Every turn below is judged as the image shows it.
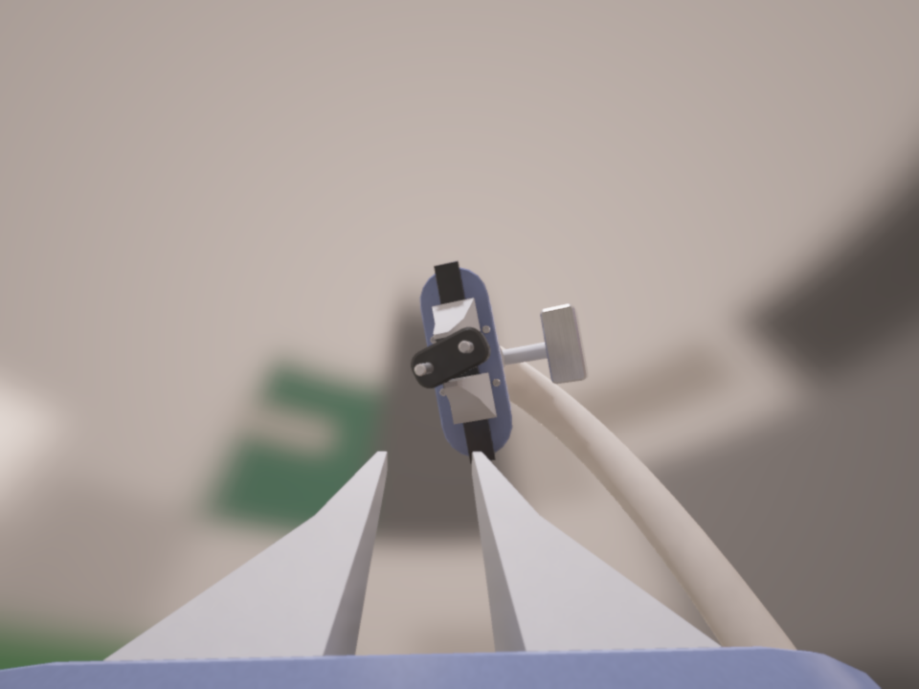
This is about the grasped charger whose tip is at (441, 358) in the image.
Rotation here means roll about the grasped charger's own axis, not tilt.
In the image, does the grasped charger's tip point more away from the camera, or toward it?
Toward
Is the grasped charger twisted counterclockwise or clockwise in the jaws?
Counterclockwise
